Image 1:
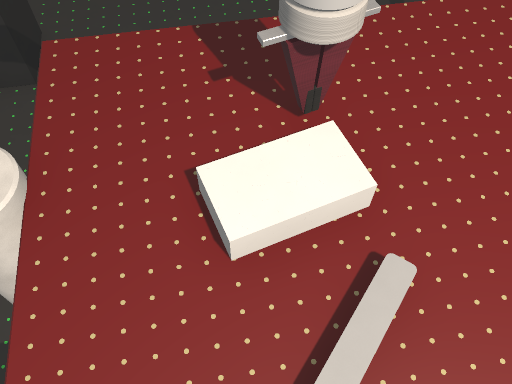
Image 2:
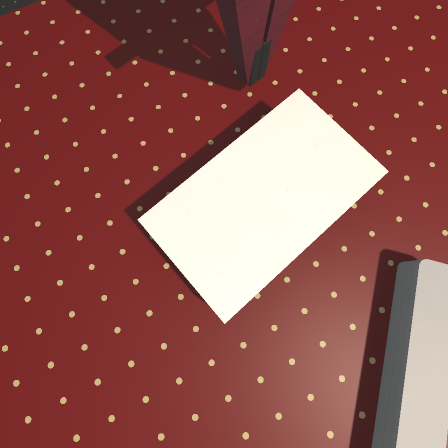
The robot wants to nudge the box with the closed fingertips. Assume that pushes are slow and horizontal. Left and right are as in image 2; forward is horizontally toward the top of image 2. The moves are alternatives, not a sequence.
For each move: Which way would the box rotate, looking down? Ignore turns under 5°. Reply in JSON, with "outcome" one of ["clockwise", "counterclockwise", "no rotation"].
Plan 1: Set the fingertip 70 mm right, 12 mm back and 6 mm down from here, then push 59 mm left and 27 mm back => {"outcome": "counterclockwise"}
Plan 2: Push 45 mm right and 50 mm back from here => {"outcome": "clockwise"}
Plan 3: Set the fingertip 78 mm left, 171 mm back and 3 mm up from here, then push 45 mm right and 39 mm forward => {"outcome": "no rotation"}
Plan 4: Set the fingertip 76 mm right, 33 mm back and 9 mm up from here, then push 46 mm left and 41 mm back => {"outcome": "no rotation"}
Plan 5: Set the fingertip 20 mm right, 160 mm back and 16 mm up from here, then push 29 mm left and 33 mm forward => {"outcome": "clockwise"}
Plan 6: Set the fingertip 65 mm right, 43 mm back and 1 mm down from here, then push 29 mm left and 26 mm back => {"outcome": "no rotation"}
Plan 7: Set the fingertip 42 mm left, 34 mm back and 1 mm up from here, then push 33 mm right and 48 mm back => {"outcome": "no rotation"}
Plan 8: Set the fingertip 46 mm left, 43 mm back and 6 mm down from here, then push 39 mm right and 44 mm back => {"outcome": "no rotation"}
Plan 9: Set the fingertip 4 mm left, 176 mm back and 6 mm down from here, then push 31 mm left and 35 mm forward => {"outcome": "clockwise"}
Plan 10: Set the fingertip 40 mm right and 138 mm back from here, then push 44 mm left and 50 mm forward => {"outcome": "no rotation"}
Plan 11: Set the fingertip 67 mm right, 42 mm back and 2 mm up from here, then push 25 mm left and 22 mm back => {"outcome": "no rotation"}
